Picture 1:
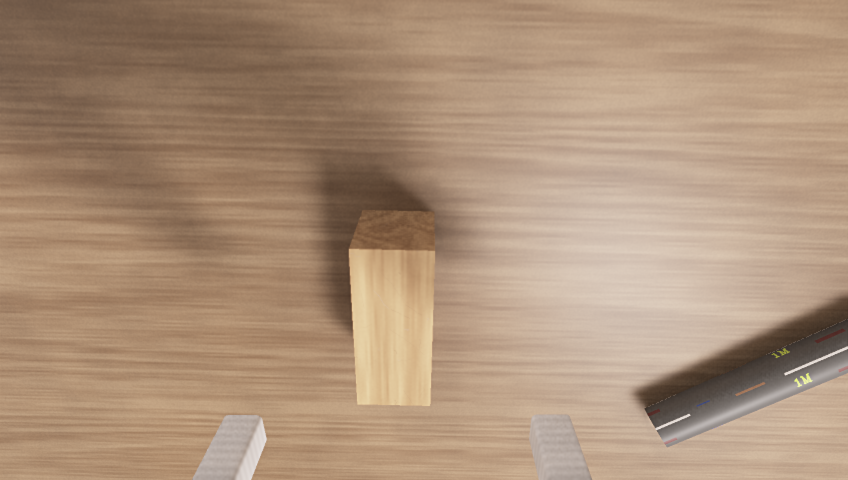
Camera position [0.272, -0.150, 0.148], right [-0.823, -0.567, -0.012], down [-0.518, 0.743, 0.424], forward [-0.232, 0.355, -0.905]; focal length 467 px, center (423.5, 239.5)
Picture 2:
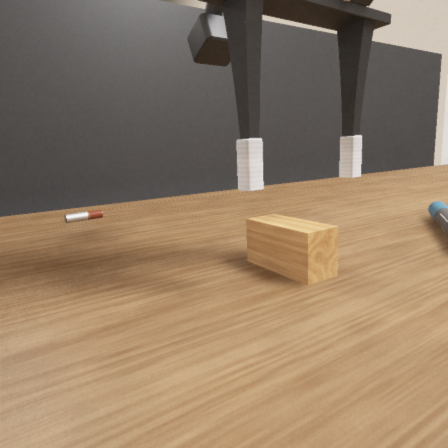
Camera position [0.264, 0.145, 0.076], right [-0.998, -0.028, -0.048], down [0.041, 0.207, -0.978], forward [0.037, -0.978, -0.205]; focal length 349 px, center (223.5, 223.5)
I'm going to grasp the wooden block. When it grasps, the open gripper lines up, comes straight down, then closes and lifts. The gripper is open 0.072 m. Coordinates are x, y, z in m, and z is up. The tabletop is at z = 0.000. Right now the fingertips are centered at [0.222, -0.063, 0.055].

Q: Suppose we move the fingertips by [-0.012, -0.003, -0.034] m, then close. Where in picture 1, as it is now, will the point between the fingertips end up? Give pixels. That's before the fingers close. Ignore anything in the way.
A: [438, 358]

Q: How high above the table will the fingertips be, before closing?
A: 0.021 m

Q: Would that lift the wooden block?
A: Yes

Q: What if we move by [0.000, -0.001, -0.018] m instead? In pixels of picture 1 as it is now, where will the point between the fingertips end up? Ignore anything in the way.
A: [402, 379]

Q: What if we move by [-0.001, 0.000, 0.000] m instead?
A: [399, 429]
